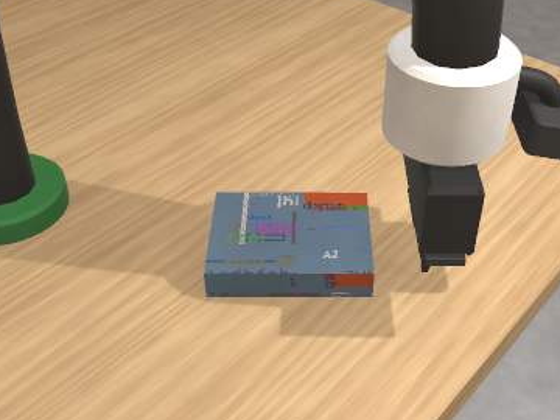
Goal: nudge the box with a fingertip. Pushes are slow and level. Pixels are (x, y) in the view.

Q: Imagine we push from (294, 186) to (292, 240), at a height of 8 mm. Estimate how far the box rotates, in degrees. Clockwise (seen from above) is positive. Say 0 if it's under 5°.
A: 0
